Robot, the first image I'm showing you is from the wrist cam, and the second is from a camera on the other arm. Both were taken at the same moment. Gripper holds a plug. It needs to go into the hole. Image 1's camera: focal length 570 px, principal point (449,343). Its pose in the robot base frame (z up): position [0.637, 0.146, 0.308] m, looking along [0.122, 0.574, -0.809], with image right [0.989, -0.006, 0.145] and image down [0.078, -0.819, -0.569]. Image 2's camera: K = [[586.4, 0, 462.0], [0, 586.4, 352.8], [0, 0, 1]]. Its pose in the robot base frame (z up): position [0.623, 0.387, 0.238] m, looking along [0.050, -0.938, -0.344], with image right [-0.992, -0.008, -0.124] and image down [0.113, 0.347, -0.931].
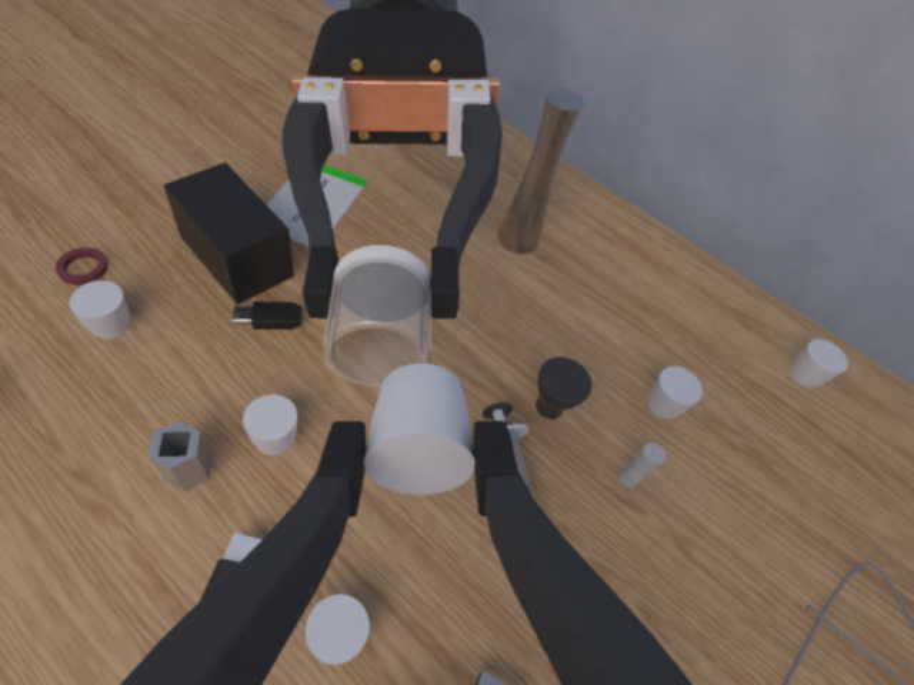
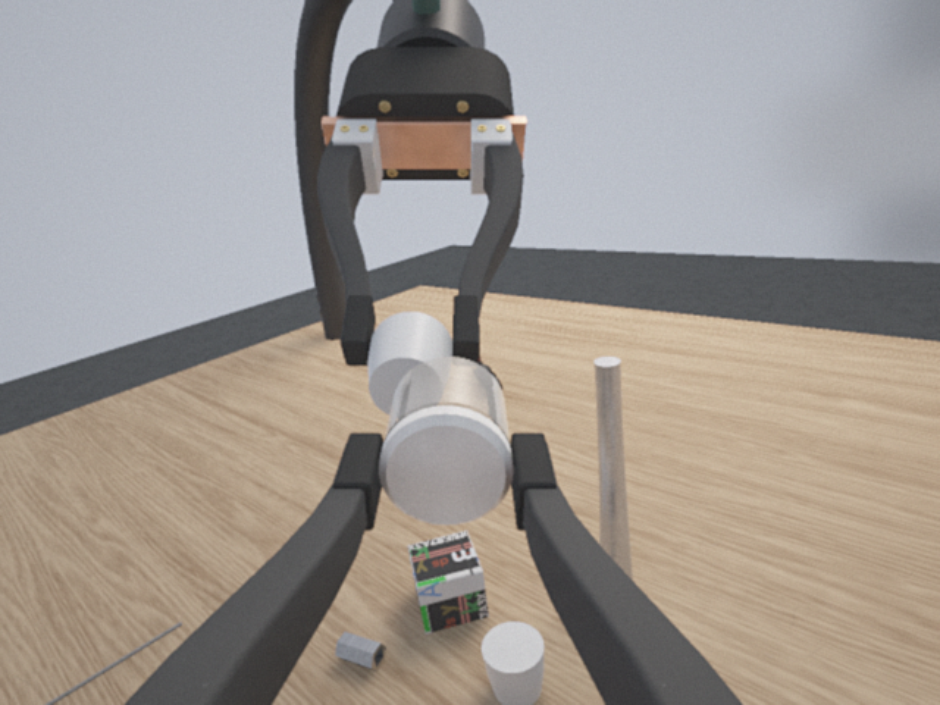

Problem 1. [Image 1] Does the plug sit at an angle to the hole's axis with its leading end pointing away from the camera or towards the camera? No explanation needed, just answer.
away
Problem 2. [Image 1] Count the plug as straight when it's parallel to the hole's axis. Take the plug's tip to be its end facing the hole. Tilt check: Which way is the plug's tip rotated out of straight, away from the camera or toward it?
The tip is rotated 6° away from the camera.
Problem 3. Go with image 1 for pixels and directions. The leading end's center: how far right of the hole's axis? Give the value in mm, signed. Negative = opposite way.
13
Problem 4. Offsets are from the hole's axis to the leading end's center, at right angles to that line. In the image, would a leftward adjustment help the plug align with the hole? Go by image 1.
Yes
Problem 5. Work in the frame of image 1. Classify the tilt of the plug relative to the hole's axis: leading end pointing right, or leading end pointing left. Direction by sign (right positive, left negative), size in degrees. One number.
1
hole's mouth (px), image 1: (377,357)
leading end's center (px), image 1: (421,390)
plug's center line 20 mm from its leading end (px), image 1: (419,450)
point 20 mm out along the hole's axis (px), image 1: (372,416)
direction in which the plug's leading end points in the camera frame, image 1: [-0.01, -0.71, 0.70]
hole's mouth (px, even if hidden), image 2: (448,406)
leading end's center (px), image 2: (405,389)
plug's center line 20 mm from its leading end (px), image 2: (411,355)
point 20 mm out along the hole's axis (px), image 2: (450,375)
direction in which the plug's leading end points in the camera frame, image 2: [0.00, 0.50, -0.87]
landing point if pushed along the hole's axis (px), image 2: (402,407)
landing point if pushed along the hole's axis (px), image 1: (422,358)
